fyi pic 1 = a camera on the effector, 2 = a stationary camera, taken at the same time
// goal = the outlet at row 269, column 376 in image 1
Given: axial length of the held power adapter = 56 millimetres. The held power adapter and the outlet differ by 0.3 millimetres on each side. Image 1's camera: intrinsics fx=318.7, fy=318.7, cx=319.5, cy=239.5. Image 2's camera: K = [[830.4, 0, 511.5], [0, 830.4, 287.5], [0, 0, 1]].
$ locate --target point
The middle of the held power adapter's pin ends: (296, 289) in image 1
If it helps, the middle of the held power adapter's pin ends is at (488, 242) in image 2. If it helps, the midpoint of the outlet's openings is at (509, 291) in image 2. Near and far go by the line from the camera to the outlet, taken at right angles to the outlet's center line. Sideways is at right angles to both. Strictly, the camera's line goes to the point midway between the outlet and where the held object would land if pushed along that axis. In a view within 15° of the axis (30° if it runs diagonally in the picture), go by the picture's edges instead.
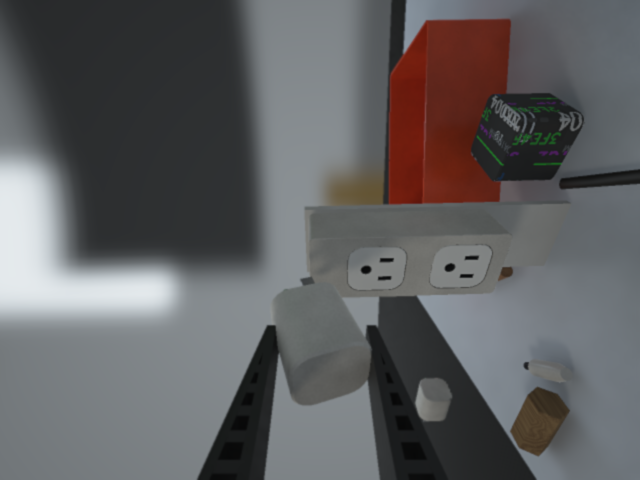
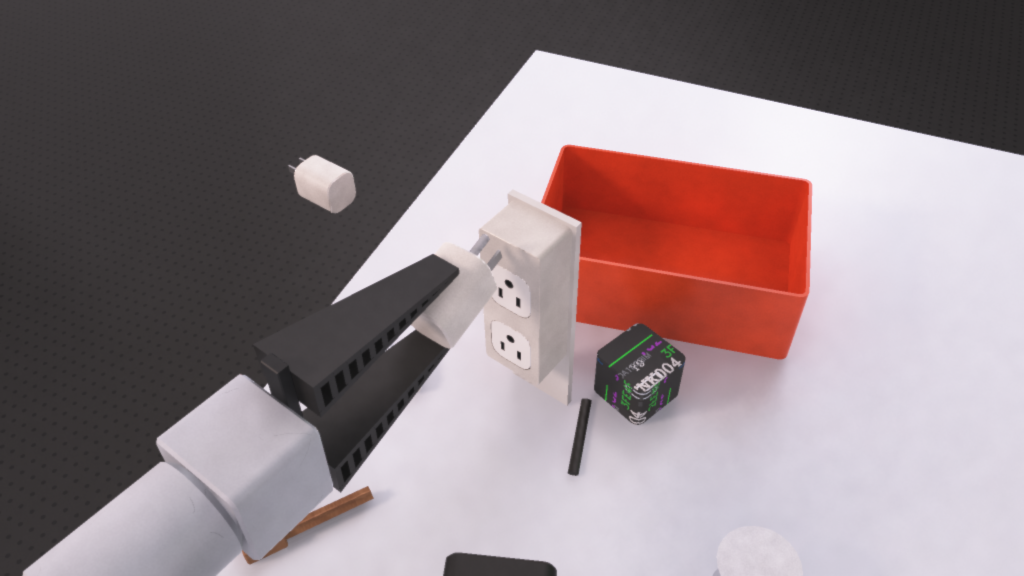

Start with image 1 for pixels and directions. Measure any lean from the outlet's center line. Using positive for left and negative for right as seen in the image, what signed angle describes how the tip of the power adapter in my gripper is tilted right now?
16.7°
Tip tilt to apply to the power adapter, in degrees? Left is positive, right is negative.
-16.7°
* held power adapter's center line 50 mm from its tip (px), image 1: (327, 364)
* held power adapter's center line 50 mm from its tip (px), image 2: (431, 316)
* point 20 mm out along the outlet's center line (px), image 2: (486, 312)
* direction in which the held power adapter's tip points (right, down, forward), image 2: [0.57, -0.76, 0.32]
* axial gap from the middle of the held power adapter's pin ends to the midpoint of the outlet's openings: 12 mm
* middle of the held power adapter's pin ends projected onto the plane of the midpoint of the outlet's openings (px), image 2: (502, 230)
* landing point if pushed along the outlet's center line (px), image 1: (297, 276)
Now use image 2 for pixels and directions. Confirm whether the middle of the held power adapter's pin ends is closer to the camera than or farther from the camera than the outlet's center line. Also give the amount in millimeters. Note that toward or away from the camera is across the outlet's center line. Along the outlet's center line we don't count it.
closer, 36 mm
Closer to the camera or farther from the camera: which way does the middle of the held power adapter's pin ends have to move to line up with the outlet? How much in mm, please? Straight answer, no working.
farther, 36 mm
